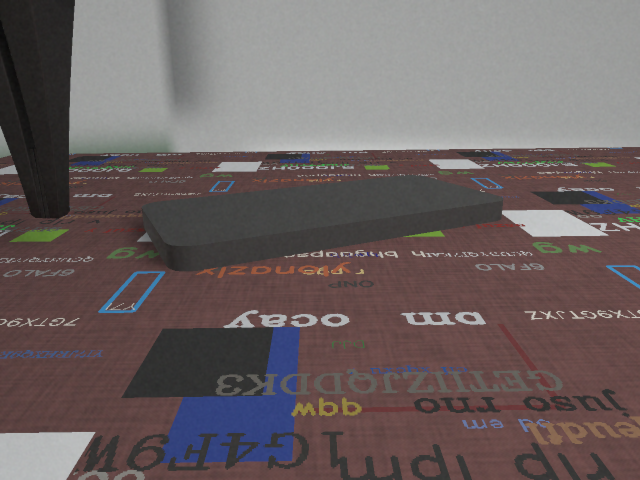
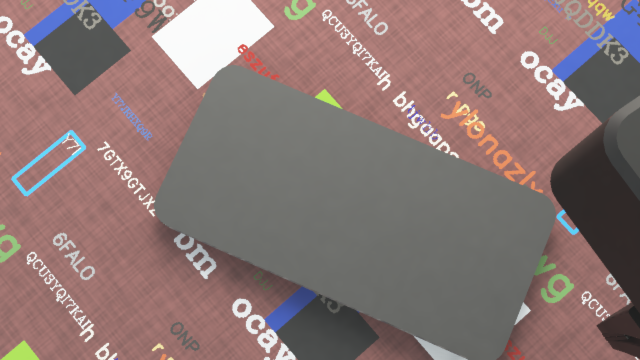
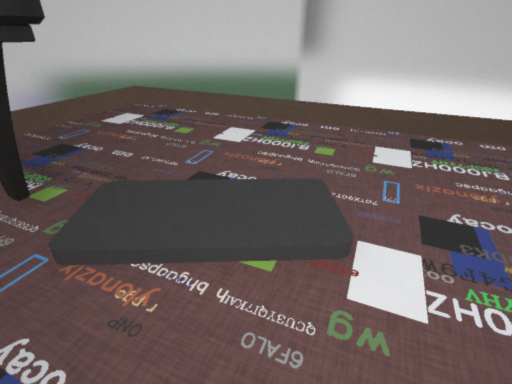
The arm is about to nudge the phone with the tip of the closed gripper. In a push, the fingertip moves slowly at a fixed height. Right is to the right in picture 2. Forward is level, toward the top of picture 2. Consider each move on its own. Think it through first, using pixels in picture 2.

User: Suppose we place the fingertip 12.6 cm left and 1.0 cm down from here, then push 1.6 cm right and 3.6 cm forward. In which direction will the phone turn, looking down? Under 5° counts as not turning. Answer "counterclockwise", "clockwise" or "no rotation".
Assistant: Center of mass: (354, 210)
Path: (302, 332) to (339, 245)
The line of the push goes through the center of mass.
That leaves almost no lever to turn it.
Answer: no rotation

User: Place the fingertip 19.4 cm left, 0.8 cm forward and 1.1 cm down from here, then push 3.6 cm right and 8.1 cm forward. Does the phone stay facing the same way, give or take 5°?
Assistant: Center of mass: (354, 210)
Path: (142, 313) to (229, 127)
Looking along the push, its line passes 6.5 cm left of the center of mass.
Pushing on the left turns it clockwise.
Answer: No.

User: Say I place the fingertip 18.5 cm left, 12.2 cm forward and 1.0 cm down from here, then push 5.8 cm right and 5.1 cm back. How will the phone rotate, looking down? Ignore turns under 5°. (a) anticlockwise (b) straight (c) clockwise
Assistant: Center of mass: (354, 210)
Path: (169, 54) to (299, 166)
Looking along the push, its line passes 0.1 cm right of the center of mass.
That leaves almost no lever to turn it.
Answer: b
